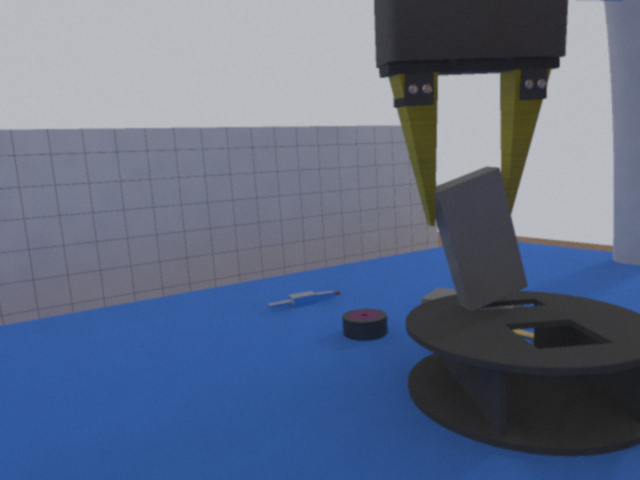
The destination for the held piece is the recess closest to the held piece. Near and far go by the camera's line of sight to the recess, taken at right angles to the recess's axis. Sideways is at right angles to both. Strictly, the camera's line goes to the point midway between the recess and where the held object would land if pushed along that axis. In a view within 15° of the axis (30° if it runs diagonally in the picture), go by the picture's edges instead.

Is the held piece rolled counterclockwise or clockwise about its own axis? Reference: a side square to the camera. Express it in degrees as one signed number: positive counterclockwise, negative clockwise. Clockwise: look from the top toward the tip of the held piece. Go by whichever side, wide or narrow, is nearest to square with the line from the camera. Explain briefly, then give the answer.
Across its tip, its midline runs from (464, 308) to (521, 283)
Square to the camera, that would run from (460, 302) to (527, 288)
So it's rolled about 27° counterclockwise
So: 27

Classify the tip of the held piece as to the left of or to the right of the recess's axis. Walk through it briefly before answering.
Tip at (493, 295), recess at (508, 304)
Gap along the axis ≈ 6.4 mm
Pushed straight in, it lands at (493, 305)
Its miss has a component of 15.1 px left
Scale that way ≈ 1.66 px/mm
Offset = 15.1 / 1.66 = 9.1 mm
So: left

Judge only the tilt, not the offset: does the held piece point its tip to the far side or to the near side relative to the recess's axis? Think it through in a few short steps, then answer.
If it were straight, the held piece would be seen about 75° from end-on
It's seen about 64° from end-on
Its top leans 75 - 64 = 11° to the near side, so its tip points to the far side
So: far side

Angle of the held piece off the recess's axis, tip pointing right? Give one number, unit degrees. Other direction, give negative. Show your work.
Tip at (493, 295)
50 mm back along its center line: (474, 224)
If it were straight, that would be at (492, 218)
The difference has a component of 17.3 px left
At about 1.7 px/mm, that's 17.3 / 1.7 = 10.2 mm
Its top leans asin(10.2 / 50) = 12° that way, so its tip points right
So: 12

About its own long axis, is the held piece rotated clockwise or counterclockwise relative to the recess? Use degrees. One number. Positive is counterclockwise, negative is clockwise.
9

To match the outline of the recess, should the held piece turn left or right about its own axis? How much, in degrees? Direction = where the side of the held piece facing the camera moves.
9° left

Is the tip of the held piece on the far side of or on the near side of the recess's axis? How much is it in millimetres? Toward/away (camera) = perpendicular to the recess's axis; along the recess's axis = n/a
Unclear from this view: somewhere between 9.0 mm to the near side and 1.0 mm to the far side. A closer look or another angle would help.
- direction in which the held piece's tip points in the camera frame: [0.32, 0.91, 0.25]
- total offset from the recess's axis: 9.9 mm
